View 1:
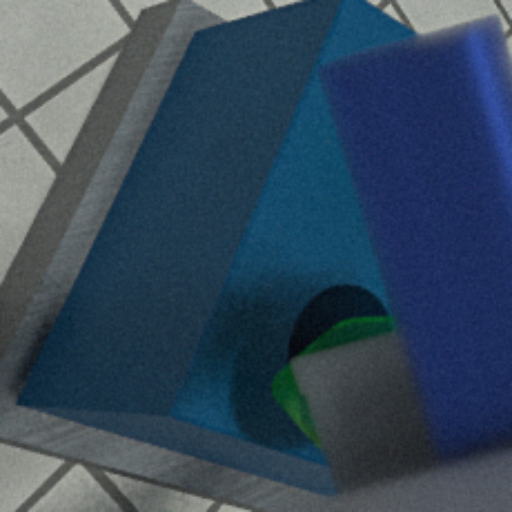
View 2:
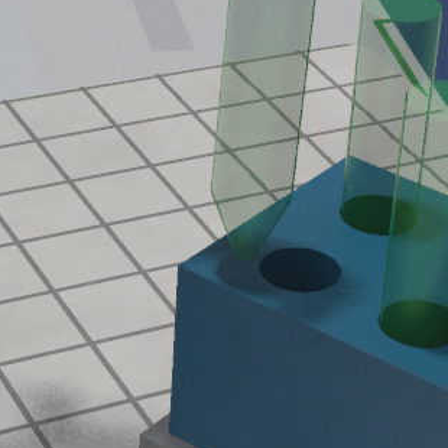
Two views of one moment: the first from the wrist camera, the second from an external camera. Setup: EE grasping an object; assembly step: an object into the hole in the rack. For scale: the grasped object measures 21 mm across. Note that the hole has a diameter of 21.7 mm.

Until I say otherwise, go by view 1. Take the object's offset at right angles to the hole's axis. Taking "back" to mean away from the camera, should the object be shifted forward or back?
back
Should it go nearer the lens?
No
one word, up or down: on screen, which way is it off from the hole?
down
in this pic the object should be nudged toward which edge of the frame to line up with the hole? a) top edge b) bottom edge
a
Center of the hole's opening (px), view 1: (342, 346)
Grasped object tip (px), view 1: (285, 386)
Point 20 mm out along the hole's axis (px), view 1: (413, 347)
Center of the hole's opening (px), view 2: (300, 269)
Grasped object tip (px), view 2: (244, 255)
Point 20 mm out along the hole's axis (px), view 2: (306, 204)
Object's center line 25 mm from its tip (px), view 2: (253, 171)
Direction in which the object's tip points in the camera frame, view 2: [-0.11, 0.86, 0.50]
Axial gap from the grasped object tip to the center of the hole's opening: 4.5 mm
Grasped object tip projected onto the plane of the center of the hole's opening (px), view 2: (243, 269)
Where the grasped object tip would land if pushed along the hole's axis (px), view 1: (270, 385)
